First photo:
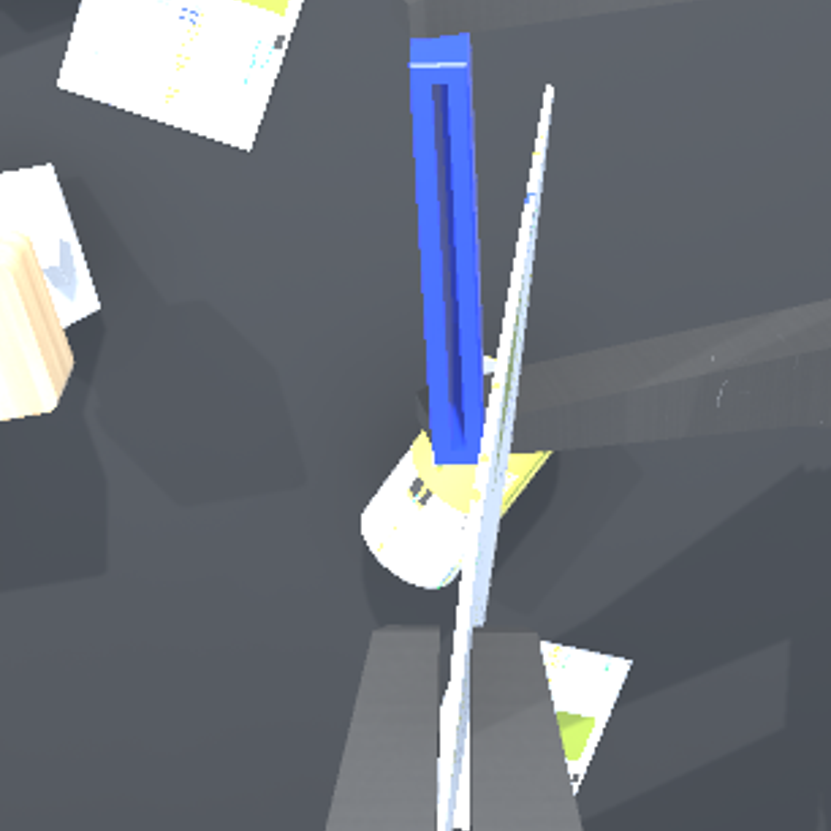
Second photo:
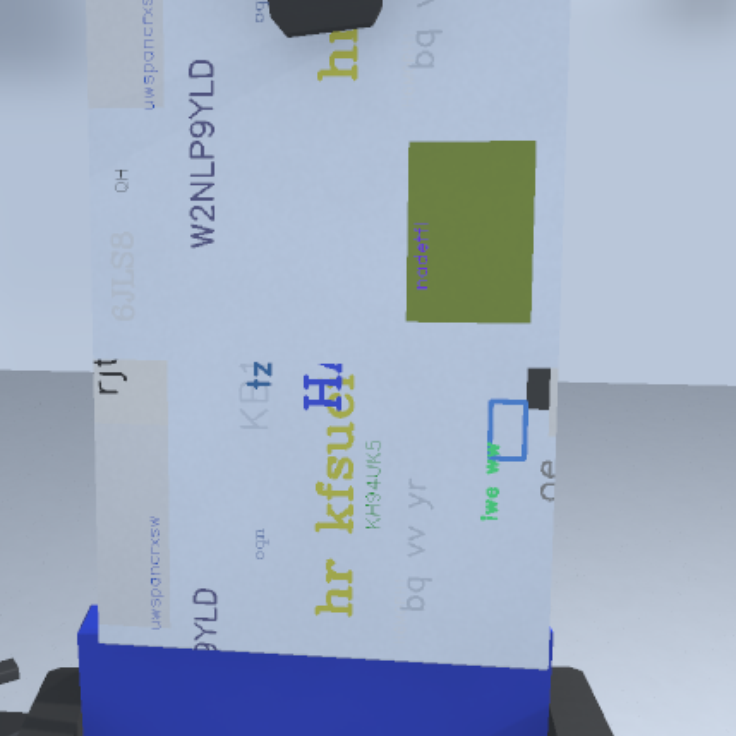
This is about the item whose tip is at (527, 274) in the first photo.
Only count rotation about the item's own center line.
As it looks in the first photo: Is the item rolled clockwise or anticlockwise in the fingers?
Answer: Clockwise
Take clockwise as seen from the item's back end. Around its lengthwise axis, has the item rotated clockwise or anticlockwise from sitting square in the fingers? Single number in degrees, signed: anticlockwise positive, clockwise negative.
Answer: -4.6
